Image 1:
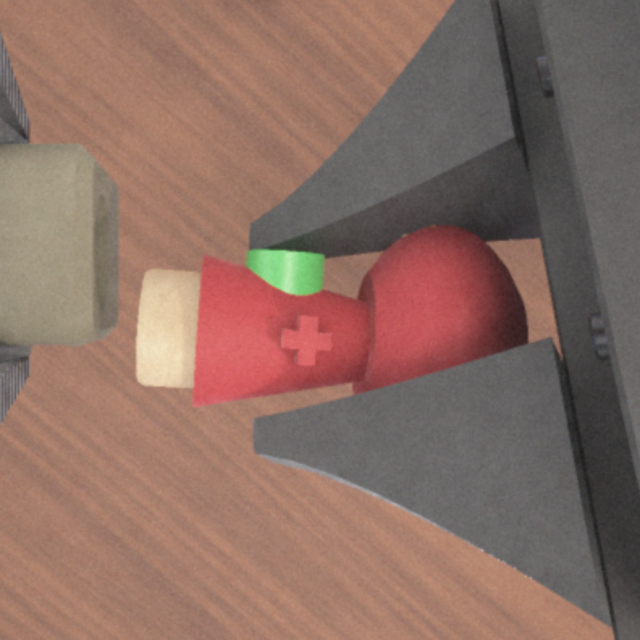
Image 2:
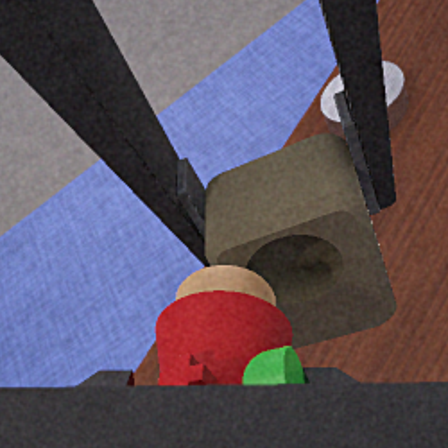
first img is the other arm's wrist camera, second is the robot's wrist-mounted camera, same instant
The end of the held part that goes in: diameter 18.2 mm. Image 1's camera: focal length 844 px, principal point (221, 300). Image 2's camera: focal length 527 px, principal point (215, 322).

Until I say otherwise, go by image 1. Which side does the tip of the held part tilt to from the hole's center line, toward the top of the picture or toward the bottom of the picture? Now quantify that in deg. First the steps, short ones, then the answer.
Tip at (142, 326)
50 mm back along its center line: (461, 348)
If it were straight, that would be at (461, 326)
The difference has a component of 21.3 px toward the bottom of the picture
At about 6.36 px/mm, that's 21.3 / 6.36 = 3.3 mm
Its rear end leans asin(3.3 / 50) = 4° that way, so its tip points toward the top of the picture
So: up, 4°

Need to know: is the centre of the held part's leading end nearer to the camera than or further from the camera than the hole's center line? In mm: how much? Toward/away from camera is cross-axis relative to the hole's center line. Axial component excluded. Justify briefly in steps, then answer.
Image 1: tip at (142, 326), hole at (102, 252)
Image 2: tip at (225, 298), hole at (294, 271)
Let g be the gap along the axis, d the offset away from image 1's camera, and s the offset downward in image 1
s ≈ 11.9 mm
In image 1 it looks 6.2 mm out along the axis: 0.99 g + 0.13 d - 0.01 s = 6.2
In image 2 it looks 2.9 mm out along the axis: 0.72 g + 0.67 d + 0.17 s = 2.9
Solving: g = 7.2 mm, d = -6.5 mm
So: nearer, 6.5 mm

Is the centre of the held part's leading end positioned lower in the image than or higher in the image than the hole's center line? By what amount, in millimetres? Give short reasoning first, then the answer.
Tip at (142, 326), hole at (102, 252)
Gap along the axis ≈ 7.2 mm
Pushed straight in, it lands at (97, 326)
Its miss has a component of 74.0 px toward the bottom of the picture
Scale that way ≈ 6.24 px/mm
Offset = 74.0 / 6.24 = 11.9 mm
So: lower, 11.9 mm

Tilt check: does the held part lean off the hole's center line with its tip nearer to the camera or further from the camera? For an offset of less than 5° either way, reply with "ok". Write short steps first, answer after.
Tip at (142, 326)
50 mm back along its center line: (461, 348)
If it were straight, that would be at (461, 326)
The difference has a component of 1.2 px nearer to the camera
At about 1.92 px/mm, that's 1.2 / 1.92 = 0.6 mm
Its rear end leans asin(0.6 / 50) = 1° that way, so its tip points further from the camera
So: ok
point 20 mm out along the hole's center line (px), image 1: (224, 252)
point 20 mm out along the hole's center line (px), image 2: (306, 355)
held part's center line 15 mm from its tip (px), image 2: (221, 365)
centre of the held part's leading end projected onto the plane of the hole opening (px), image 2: (225, 270)

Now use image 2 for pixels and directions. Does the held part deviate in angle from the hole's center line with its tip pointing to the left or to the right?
right
